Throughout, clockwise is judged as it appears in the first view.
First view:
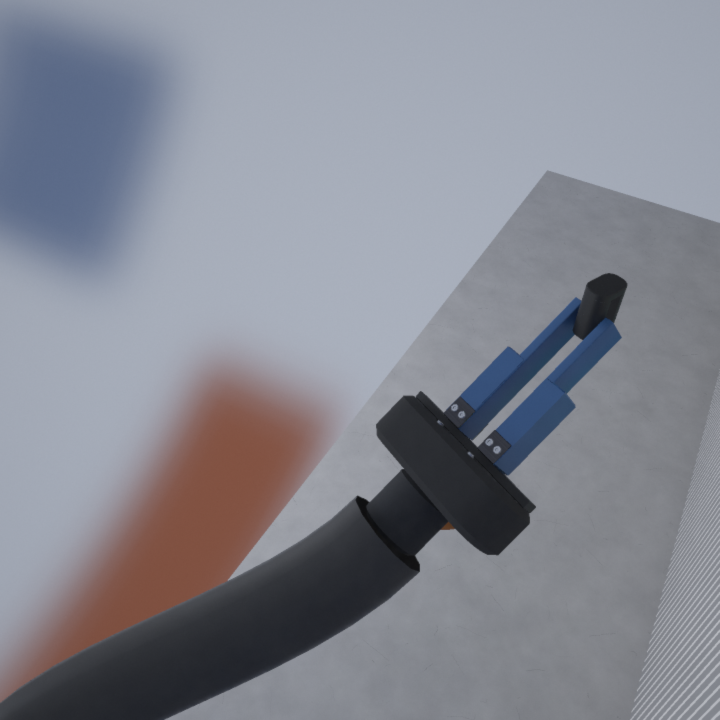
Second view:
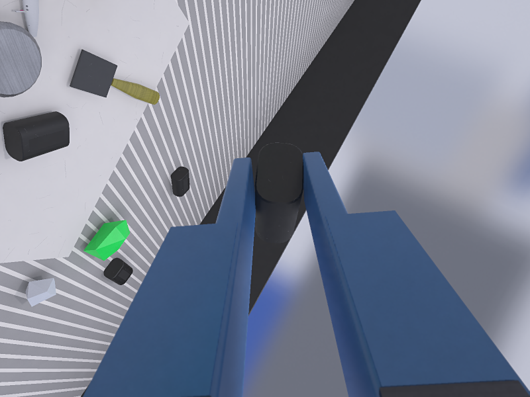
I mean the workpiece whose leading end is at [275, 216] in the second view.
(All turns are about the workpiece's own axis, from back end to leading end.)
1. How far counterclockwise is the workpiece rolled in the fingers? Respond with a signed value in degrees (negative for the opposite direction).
7
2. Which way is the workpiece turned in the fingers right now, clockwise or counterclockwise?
Counterclockwise
